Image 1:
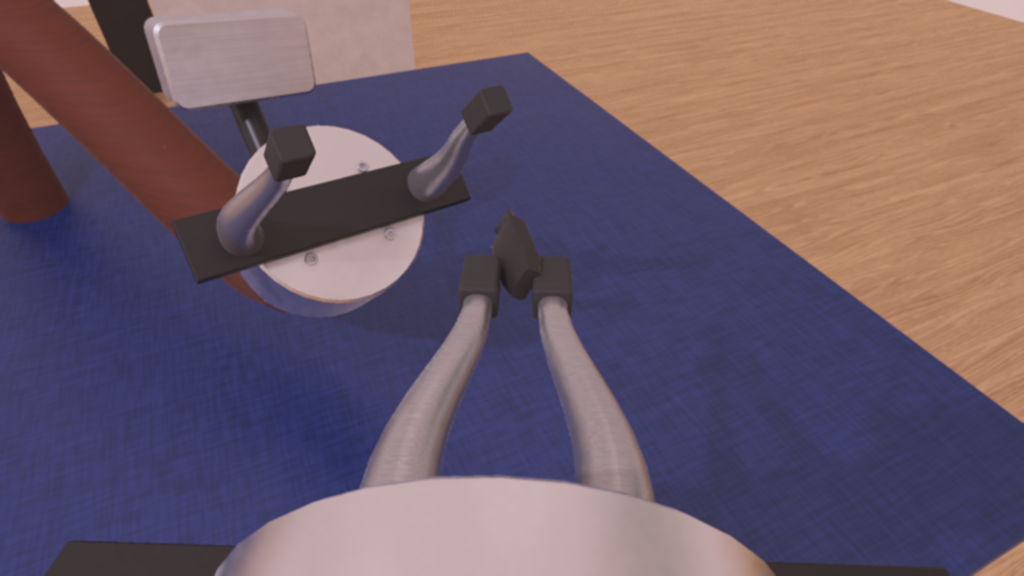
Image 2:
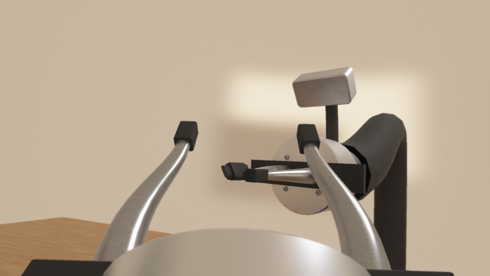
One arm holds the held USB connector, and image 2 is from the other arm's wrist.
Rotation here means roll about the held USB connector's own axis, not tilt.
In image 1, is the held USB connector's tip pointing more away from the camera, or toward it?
Away
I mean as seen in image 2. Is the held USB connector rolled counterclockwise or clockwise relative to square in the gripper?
Counterclockwise
